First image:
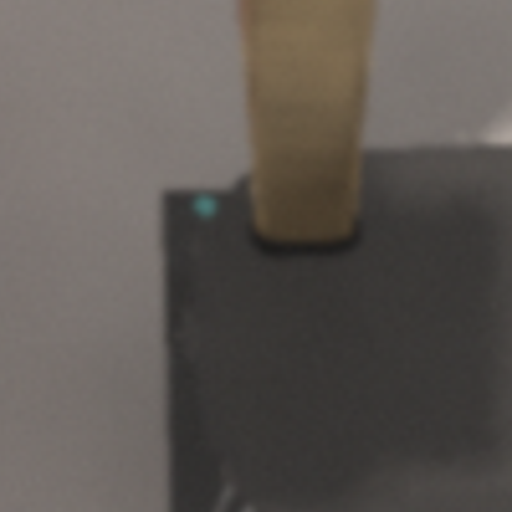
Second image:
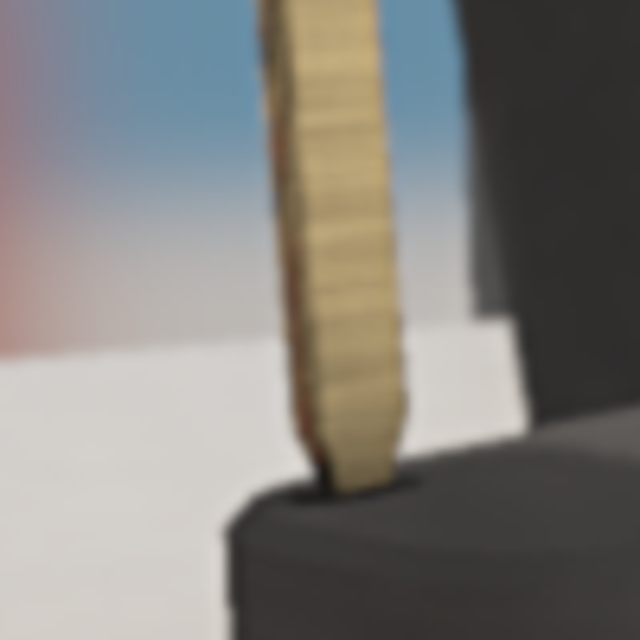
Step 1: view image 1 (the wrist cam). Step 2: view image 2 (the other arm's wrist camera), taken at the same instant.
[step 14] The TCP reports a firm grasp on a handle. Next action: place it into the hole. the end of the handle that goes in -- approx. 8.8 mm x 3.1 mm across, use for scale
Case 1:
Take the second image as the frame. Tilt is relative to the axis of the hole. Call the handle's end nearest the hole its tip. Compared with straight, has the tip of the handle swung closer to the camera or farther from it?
closer
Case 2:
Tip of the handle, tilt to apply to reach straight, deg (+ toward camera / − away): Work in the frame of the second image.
-2°
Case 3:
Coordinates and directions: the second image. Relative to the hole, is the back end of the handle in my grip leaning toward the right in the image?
No
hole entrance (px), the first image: (305, 231)
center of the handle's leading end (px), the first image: (305, 231)
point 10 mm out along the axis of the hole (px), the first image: (306, 211)
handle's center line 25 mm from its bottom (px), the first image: (305, 160)
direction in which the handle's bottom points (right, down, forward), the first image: [0.03, 0.29, 0.96]
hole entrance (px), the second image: (355, 490)
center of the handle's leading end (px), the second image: (356, 485)
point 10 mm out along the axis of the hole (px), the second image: (349, 332)
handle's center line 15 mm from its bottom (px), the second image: (336, 247)
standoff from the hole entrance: 0 mm
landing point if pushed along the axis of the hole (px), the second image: (356, 490)
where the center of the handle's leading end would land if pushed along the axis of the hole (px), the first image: (305, 232)
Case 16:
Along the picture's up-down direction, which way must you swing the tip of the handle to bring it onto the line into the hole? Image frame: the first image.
Upward
